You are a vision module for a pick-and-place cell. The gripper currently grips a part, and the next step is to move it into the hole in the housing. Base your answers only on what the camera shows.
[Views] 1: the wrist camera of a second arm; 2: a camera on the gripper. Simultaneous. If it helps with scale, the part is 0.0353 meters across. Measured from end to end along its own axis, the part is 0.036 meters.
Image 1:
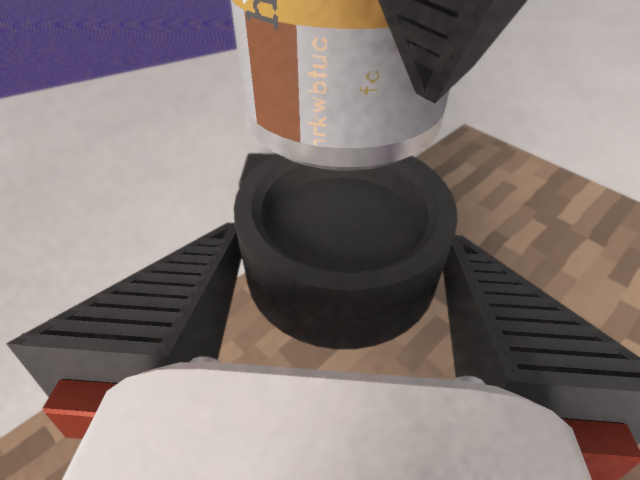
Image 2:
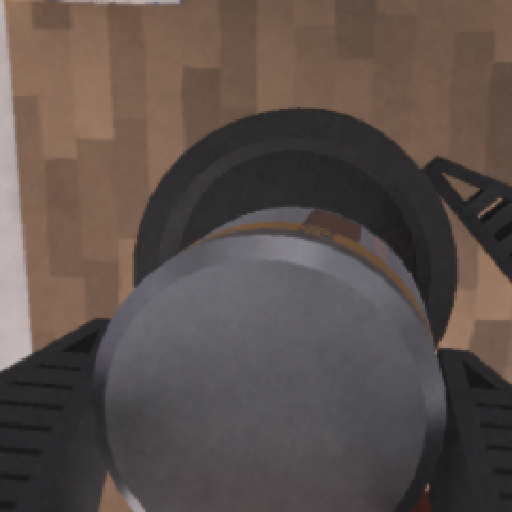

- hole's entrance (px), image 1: (344, 200)
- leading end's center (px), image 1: (343, 122)
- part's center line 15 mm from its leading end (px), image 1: (346, 37)
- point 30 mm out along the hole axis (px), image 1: (352, 74)
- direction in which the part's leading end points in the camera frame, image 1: [0.00, 0.72, 0.69]
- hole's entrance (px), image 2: (291, 279)
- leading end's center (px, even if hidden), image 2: (293, 337)
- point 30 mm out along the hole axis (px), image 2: (278, 325)
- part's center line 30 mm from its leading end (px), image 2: (267, 403)
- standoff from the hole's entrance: 22.6 mm
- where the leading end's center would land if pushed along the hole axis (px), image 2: (301, 301)
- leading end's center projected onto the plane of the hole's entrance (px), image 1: (338, 211)
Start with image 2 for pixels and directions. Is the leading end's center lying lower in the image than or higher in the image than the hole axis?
lower
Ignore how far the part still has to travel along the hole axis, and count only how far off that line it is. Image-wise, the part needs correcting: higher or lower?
Higher
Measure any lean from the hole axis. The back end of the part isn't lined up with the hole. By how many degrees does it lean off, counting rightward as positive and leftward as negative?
-2°
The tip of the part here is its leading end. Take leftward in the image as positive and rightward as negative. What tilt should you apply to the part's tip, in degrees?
2°
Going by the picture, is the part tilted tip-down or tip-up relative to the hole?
tip-down
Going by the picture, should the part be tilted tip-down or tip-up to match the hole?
tip-up
